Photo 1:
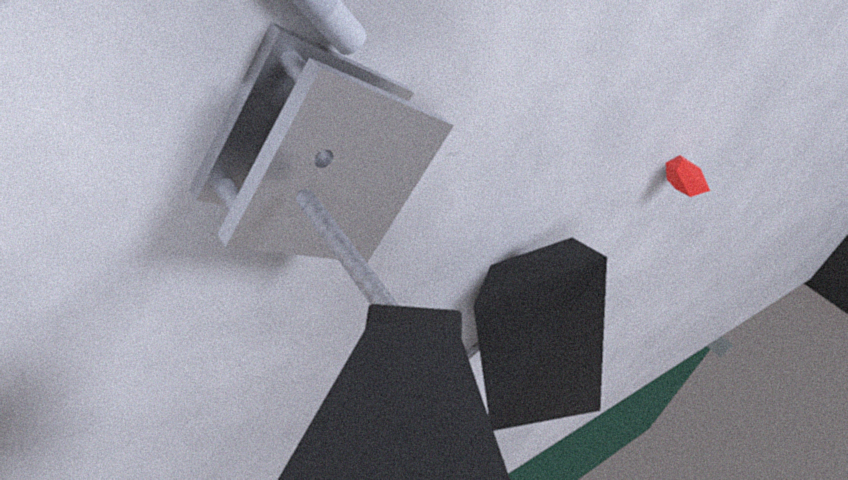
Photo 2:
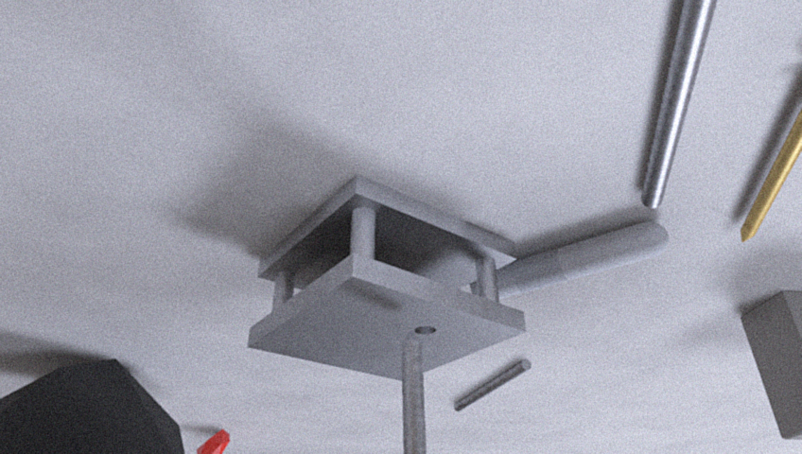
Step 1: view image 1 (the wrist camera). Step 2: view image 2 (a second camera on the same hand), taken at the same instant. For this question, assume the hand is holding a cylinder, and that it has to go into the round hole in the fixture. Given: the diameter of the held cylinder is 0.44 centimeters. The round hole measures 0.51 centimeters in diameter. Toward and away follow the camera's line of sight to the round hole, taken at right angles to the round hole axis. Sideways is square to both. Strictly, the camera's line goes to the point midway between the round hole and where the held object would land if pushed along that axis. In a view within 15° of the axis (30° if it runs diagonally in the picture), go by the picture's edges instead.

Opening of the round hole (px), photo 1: (323, 159)
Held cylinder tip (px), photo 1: (300, 191)
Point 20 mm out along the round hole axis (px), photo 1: (368, 207)
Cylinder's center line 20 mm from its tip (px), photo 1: (340, 244)
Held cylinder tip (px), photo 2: (411, 332)
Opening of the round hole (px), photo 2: (425, 330)
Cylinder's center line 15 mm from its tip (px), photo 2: (413, 403)
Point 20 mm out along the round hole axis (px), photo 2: (427, 420)
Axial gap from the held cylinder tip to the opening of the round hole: 0.004 m
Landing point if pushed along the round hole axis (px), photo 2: (411, 315)
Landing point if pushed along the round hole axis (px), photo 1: (293, 182)

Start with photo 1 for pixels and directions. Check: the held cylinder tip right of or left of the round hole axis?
Left

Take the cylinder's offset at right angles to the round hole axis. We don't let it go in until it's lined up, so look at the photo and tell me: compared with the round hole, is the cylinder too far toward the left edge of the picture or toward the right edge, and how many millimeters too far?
Toward the left edge, 9 mm

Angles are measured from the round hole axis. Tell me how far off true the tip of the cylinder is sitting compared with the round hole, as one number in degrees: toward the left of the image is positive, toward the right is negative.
-2°

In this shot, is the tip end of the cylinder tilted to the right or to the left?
It's tilted to the right.
